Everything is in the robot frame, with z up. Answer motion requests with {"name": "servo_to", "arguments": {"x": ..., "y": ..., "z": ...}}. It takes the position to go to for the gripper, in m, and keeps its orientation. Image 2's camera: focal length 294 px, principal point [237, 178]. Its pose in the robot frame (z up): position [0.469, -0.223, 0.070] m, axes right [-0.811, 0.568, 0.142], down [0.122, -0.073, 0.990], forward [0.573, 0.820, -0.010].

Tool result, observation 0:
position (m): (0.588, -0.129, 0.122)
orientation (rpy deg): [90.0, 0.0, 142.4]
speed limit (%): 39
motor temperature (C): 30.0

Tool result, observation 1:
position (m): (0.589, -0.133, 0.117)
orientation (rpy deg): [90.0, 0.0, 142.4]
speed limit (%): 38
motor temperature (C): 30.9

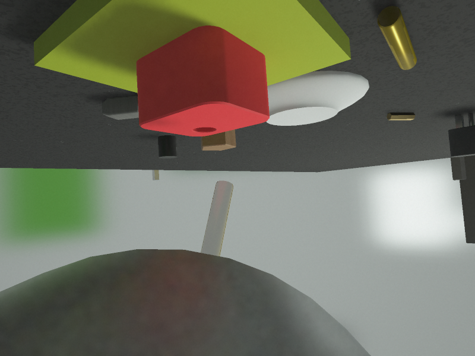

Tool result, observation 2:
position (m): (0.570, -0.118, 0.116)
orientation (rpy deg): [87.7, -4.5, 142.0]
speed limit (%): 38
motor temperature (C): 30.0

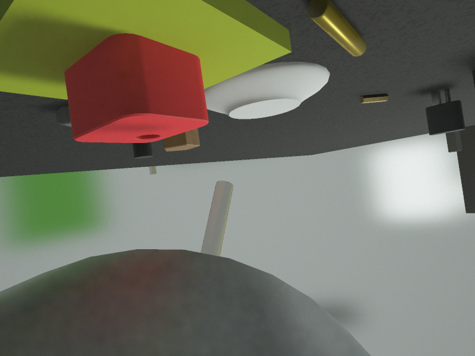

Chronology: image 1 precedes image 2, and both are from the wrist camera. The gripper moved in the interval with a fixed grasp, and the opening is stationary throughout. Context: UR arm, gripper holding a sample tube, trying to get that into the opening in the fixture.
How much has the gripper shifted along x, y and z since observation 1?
(-0.019, 0.015, -0.001)
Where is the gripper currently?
(0.570, -0.118, 0.116)
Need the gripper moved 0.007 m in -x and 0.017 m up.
{"name": "servo_to", "arguments": {"x": 0.563, "y": -0.118, "z": 0.133}}
